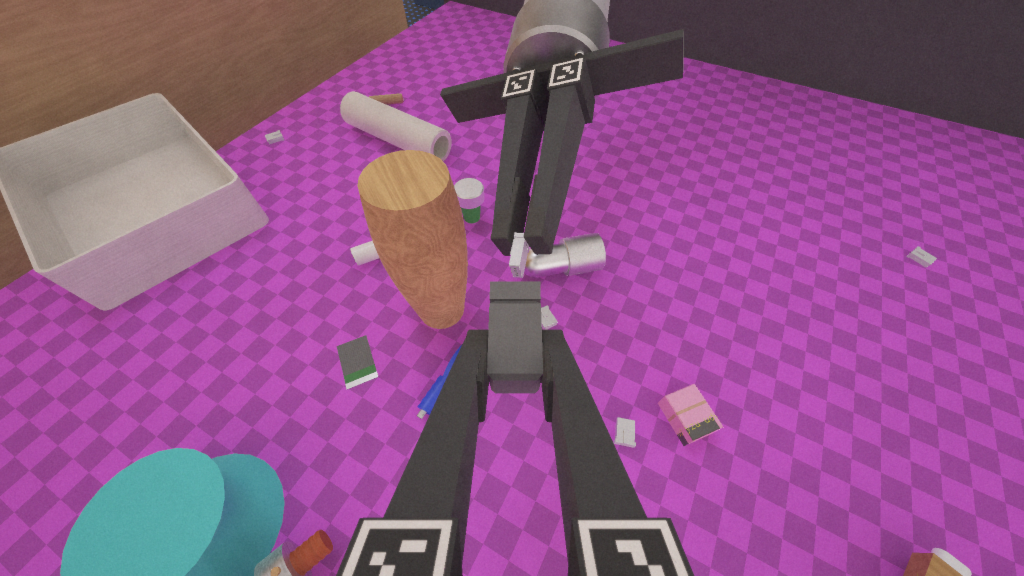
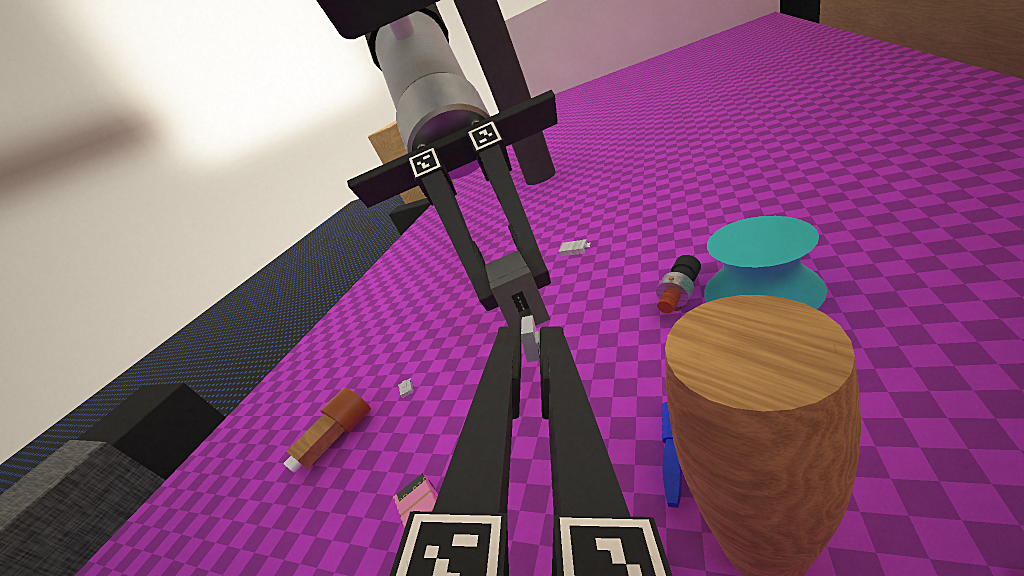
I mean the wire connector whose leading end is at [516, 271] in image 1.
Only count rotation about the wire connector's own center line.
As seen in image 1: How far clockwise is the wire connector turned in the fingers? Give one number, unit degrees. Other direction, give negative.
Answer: 12.8

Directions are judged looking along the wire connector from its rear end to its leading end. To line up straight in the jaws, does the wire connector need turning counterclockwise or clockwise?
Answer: Clockwise

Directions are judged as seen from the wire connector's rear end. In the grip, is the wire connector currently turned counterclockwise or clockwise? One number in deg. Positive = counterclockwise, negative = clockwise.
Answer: 12.8

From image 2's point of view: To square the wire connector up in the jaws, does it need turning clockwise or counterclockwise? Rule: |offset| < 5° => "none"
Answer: Clockwise
